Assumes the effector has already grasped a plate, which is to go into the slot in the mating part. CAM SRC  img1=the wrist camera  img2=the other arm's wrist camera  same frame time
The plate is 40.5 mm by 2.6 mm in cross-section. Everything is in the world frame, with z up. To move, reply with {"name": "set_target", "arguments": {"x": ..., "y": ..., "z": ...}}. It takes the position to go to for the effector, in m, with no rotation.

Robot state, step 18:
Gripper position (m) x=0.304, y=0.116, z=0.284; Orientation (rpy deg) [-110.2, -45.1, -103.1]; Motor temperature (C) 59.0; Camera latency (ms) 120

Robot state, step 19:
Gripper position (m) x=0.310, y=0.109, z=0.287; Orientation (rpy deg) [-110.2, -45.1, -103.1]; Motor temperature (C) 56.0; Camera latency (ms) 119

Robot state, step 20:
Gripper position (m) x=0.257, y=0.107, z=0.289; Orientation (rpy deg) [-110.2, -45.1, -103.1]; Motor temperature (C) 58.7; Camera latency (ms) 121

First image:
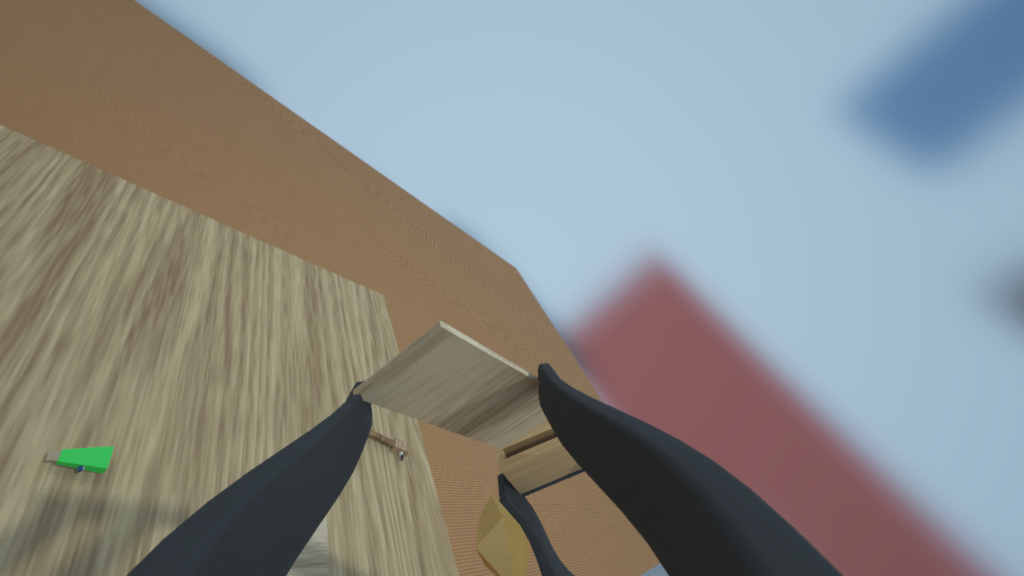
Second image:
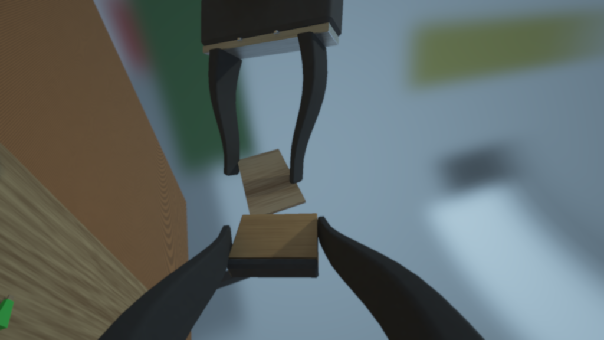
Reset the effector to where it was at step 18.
{"name": "set_target", "arguments": {"x": 0.304, "y": 0.116, "z": 0.284}}

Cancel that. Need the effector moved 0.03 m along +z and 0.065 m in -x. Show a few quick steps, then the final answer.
Now at x=0.257, y=0.107, z=0.289
Move by x=-0.065, y=0.000, z=0.030
x: 0.257 - 0.065 = 0.192
y: 0.107 + 0.000 = 0.107
z: 0.289 + 0.030 = 0.319
=> {"name": "set_target", "arguments": {"x": 0.192, "y": 0.107, "z": 0.319}}
